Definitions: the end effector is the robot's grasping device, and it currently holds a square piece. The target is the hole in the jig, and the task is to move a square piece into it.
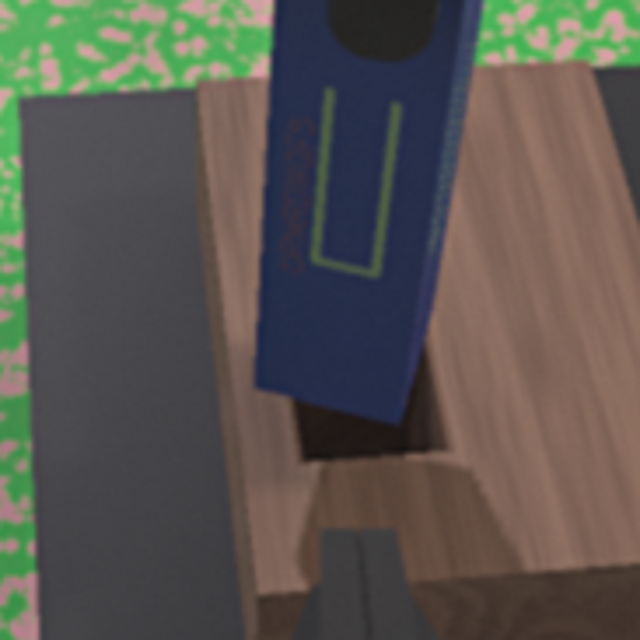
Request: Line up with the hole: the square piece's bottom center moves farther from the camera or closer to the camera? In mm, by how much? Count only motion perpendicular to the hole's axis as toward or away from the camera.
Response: 2.8 mm farther

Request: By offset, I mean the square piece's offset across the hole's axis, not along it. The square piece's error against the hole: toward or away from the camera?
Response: Toward

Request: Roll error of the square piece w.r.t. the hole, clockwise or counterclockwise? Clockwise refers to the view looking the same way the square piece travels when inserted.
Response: Clockwise

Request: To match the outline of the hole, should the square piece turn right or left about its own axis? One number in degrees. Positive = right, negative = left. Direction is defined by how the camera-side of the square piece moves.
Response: 22

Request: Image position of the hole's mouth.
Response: (365, 395)

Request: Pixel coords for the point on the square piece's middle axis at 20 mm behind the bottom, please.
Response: (356, 238)

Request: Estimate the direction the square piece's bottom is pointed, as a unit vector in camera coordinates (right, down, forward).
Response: [-0.05, 0.62, 0.79]

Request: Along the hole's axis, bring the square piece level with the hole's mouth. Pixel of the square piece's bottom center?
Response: (338, 410)

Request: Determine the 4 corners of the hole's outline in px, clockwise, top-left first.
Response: (285, 343), (425, 333), (448, 449), (302, 460)

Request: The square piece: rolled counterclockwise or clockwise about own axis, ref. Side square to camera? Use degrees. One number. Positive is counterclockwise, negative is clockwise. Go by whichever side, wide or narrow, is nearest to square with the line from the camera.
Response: -10

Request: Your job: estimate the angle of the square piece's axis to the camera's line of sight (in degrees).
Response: 40

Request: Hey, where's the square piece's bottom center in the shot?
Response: (344, 353)

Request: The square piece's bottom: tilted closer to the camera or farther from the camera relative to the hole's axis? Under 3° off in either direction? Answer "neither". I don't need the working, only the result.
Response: neither
